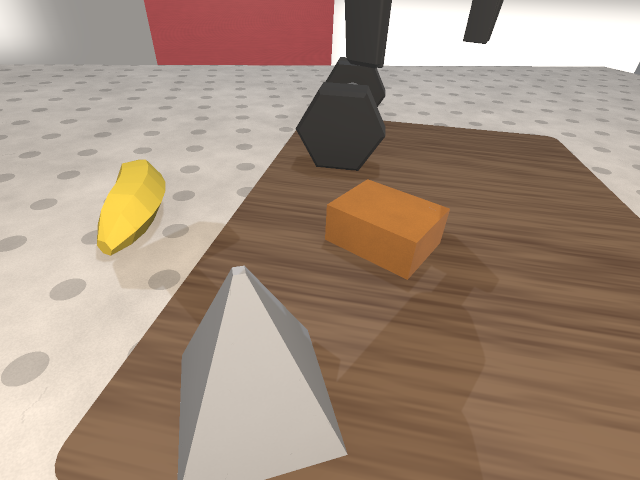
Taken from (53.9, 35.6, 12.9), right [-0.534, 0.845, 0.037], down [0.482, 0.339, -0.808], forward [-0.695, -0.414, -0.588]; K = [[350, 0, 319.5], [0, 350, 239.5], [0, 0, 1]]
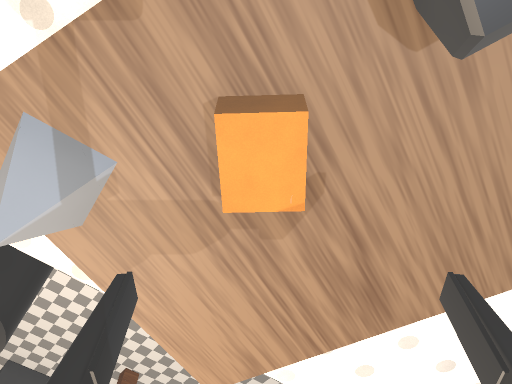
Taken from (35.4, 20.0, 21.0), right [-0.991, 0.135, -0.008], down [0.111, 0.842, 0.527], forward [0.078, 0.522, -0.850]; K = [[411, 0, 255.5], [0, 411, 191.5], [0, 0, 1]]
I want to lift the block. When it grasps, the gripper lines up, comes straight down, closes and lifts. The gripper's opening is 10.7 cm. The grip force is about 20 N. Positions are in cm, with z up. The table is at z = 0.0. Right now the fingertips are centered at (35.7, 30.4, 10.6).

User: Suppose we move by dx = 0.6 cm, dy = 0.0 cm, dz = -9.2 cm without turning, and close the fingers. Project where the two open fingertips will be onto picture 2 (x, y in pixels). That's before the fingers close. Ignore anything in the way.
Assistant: (169, 164) and (367, 163)

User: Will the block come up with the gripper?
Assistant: Yes

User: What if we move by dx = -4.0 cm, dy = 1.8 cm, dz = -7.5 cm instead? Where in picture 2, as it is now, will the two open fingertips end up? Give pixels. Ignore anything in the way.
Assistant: (257, 198) and (463, 198)

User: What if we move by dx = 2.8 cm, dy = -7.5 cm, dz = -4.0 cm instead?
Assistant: (23, 49) and (337, 48)

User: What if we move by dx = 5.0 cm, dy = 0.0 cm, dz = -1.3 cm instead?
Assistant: (17, 272) and (295, 272)

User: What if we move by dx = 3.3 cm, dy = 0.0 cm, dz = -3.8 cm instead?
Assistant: (85, 228) and (332, 228)

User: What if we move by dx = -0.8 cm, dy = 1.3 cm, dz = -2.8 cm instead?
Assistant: (179, 259) and (434, 259)

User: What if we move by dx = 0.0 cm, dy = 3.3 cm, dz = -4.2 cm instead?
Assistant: (177, 270) and (402, 271)

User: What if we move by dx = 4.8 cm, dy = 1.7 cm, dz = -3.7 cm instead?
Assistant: (65, 263) and (300, 263)
